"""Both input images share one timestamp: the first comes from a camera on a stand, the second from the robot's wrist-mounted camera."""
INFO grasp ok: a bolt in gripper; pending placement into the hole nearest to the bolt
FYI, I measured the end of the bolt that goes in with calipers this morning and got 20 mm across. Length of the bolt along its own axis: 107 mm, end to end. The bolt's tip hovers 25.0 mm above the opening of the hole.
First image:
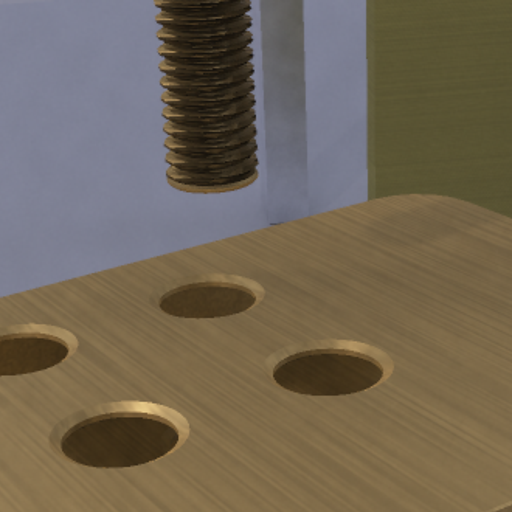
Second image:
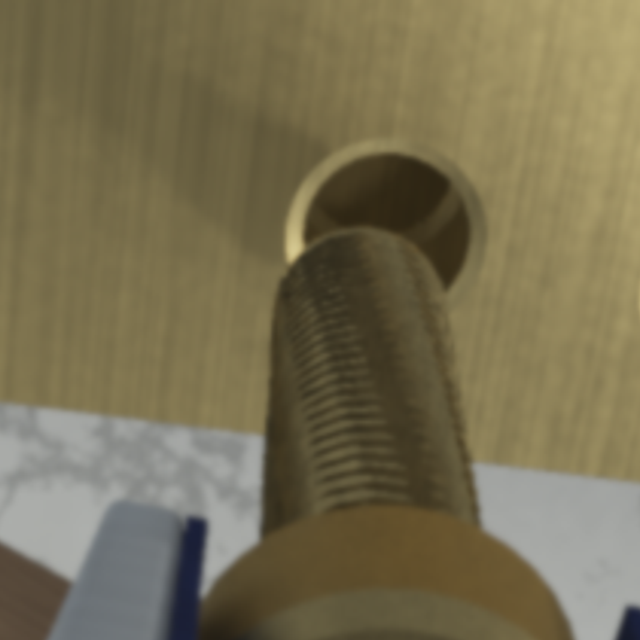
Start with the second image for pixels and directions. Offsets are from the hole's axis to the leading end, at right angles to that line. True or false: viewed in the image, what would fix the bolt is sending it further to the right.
True
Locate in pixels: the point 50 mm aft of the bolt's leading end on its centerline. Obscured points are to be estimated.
(368, 480)
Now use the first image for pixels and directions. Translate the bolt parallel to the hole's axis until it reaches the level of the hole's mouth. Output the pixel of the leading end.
(218, 289)
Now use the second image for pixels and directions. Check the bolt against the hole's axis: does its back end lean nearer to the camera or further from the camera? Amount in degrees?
0°
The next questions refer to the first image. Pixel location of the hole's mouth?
(206, 295)
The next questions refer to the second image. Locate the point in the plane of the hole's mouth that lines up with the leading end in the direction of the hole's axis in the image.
(356, 244)
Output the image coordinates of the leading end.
(359, 308)
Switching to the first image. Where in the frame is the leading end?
(212, 179)
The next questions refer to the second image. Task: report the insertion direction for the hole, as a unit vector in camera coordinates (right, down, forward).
[0.00, -0.49, 0.87]
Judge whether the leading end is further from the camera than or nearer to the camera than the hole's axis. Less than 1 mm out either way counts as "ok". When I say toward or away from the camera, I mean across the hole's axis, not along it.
ok
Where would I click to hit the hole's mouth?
(386, 239)
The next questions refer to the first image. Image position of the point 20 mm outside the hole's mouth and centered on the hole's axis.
(201, 207)
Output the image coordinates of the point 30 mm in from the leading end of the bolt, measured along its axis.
(204, 36)
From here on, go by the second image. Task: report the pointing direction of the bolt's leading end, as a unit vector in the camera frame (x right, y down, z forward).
[0.00, -0.49, 0.87]
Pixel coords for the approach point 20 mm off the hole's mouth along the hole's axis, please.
(391, 290)
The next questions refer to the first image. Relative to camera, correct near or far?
Near
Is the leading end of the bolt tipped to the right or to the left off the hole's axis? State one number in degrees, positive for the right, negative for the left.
0
